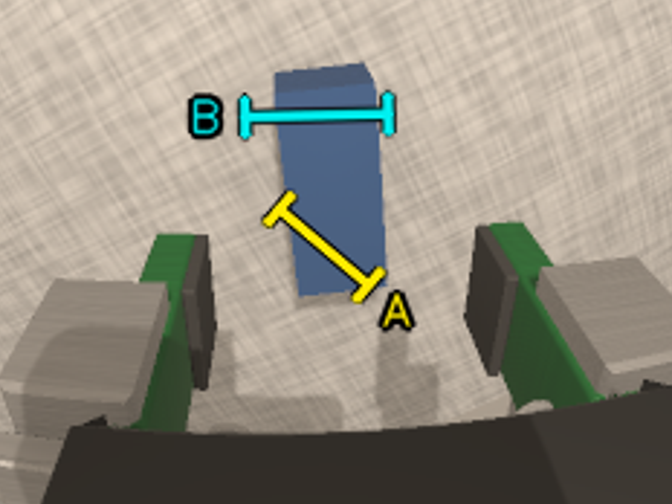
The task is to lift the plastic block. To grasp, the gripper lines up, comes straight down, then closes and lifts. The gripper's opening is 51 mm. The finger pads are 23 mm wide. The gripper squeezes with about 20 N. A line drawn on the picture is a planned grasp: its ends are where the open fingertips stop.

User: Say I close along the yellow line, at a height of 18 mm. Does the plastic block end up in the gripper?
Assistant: No.
